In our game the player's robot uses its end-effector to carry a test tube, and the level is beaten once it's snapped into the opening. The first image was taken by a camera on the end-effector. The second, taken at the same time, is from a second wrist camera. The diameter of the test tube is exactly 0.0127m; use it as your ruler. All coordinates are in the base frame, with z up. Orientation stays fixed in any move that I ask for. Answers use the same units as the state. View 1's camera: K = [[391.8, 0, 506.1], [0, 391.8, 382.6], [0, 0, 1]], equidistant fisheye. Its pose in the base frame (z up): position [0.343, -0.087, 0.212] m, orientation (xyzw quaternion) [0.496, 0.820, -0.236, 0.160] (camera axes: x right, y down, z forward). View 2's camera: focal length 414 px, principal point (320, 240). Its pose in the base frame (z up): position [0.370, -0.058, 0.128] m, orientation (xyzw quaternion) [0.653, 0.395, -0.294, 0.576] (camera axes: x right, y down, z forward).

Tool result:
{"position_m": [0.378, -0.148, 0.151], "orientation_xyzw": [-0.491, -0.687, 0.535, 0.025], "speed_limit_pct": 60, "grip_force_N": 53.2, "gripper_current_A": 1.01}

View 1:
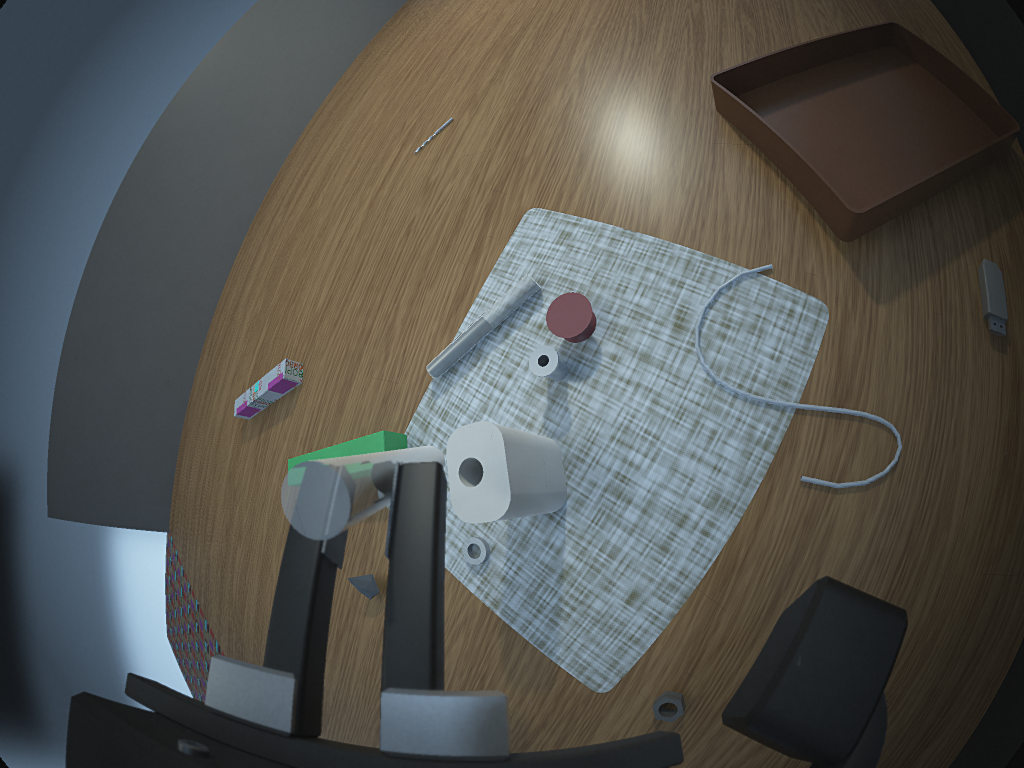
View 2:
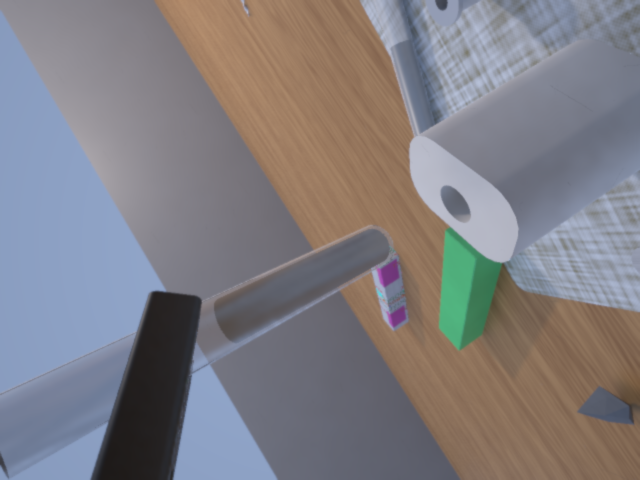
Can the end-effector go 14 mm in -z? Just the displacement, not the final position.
[0.000, 0.000, -0.014]
